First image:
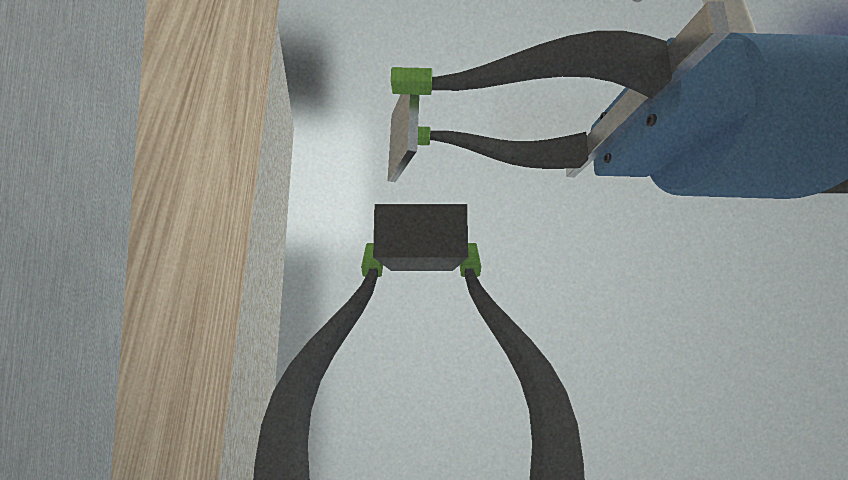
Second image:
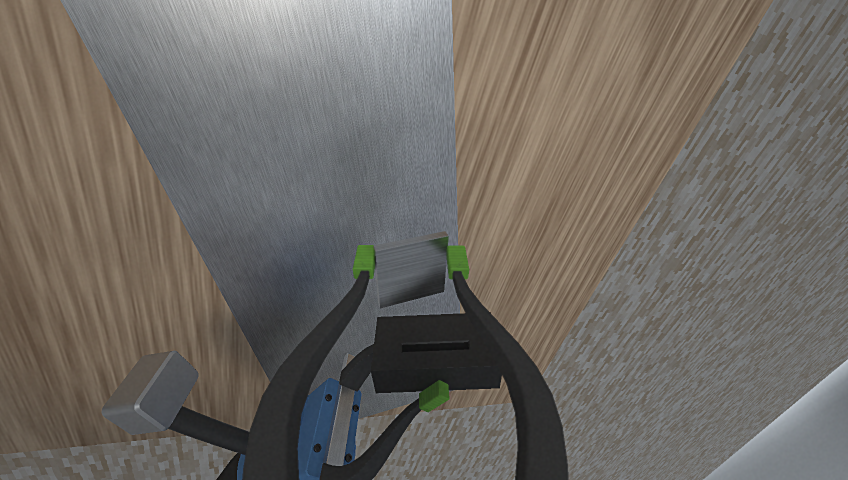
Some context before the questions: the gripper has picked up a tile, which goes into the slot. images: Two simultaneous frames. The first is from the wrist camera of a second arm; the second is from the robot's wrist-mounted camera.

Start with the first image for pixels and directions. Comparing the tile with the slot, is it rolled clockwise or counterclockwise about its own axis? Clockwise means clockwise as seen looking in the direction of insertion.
Counterclockwise
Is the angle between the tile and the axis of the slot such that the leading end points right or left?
Left
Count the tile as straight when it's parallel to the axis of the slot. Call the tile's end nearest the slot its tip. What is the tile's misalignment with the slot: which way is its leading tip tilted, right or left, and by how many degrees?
Left, 2 degrees
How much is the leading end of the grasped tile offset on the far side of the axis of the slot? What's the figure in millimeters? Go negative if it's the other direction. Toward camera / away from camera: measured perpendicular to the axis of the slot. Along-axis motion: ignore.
-11
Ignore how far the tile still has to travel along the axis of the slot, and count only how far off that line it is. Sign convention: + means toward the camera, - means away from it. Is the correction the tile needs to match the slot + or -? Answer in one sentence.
The correction is -.
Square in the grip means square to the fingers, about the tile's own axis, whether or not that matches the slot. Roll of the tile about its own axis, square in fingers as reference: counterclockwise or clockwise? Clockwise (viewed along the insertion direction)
Counterclockwise
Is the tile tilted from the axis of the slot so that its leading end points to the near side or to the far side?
Near side
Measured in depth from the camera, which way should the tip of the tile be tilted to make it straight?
Away from the camera
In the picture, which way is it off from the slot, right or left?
left
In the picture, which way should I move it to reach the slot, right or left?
right
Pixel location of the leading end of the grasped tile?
(400, 168)
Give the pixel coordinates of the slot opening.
(430, 222)
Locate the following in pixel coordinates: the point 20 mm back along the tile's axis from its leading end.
(402, 128)
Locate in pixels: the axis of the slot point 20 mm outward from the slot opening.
(430, 182)
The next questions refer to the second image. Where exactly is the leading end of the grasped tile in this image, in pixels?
(411, 297)
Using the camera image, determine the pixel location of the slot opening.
(435, 346)
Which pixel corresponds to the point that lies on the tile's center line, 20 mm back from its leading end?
(411, 269)
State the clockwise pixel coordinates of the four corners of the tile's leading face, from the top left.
(378, 302), (441, 286), (444, 292), (380, 308)
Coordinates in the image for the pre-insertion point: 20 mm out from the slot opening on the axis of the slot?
(434, 320)
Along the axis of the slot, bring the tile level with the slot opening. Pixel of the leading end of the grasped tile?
(414, 326)
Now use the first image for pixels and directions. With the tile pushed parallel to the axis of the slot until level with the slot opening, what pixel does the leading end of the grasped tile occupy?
(400, 217)
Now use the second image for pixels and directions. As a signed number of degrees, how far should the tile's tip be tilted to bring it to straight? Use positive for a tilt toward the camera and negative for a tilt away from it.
+2°
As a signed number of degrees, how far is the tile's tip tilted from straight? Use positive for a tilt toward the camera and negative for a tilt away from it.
-2°
